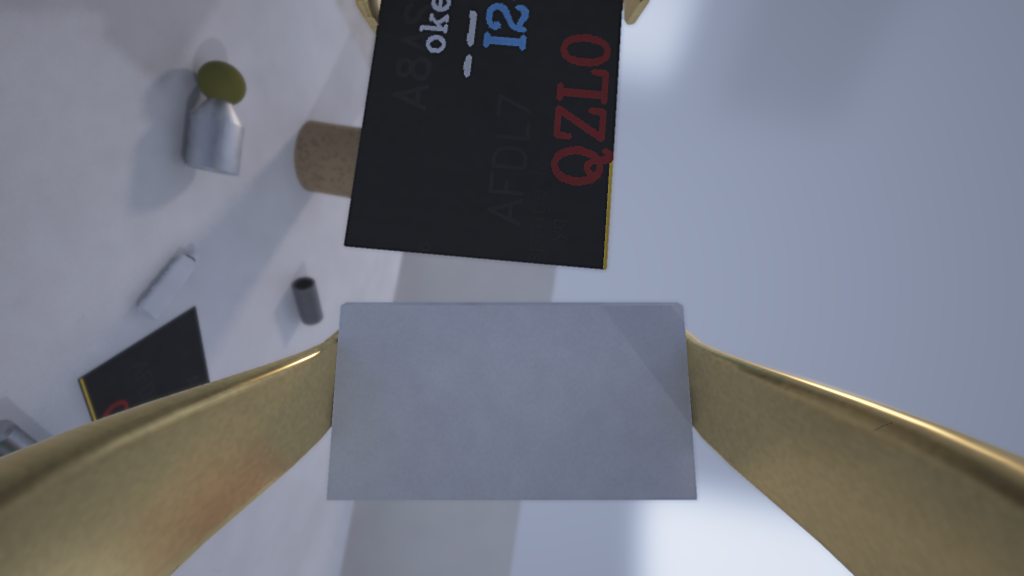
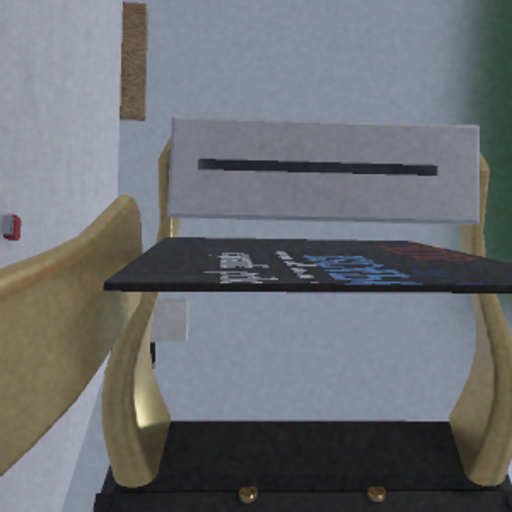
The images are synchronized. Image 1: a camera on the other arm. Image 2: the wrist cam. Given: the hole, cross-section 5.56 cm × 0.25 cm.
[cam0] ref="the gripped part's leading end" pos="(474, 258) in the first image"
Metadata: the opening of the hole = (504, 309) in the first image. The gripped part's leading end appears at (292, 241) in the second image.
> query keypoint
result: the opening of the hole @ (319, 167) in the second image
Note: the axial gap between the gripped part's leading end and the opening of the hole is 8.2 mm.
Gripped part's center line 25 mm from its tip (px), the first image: (486, 143)
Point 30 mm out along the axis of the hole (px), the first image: (504, 191)
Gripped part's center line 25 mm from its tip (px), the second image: (305, 248)
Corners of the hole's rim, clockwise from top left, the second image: (198, 158), (437, 165), (437, 175), (197, 169)
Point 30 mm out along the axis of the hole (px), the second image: (325, 155)
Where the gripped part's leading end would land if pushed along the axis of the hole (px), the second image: (292, 240)
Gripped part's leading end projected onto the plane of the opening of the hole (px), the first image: (474, 297)

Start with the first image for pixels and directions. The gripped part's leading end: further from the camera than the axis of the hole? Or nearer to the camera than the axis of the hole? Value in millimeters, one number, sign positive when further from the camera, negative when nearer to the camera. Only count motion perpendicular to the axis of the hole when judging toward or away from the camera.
-16.6

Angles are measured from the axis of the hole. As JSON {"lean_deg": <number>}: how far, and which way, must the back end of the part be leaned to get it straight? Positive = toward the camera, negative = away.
{"lean_deg": -2}

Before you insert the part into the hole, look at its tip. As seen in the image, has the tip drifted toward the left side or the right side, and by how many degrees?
The left side, 5 degrees

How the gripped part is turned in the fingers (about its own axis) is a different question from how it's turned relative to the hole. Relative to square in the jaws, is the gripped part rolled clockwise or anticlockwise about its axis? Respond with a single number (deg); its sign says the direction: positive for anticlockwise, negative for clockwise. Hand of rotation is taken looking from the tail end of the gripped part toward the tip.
0

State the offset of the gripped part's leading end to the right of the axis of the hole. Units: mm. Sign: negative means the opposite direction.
-6.6
